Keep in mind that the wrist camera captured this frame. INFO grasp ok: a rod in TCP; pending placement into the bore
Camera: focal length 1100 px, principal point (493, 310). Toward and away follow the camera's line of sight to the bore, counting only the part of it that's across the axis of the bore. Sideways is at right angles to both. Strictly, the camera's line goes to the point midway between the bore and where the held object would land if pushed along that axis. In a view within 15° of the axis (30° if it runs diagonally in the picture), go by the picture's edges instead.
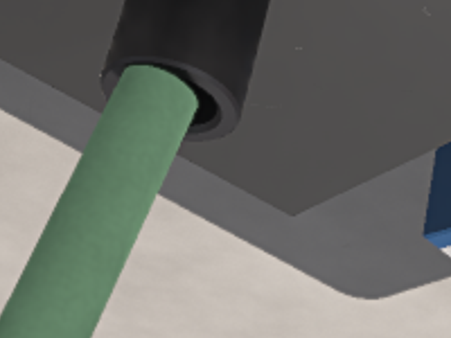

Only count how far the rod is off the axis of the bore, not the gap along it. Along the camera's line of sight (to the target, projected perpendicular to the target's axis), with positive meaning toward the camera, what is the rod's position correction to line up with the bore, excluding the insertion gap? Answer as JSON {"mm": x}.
{"mm": -3}
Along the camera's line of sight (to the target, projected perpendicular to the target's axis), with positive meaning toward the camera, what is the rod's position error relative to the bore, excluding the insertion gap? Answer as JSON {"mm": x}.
{"mm": 3}
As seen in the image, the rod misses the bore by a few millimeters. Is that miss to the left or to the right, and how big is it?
To the left, 1 mm
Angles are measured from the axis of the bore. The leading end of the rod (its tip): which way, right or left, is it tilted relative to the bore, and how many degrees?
Right, 8°
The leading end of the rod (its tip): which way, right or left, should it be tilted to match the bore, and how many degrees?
Left, 8°
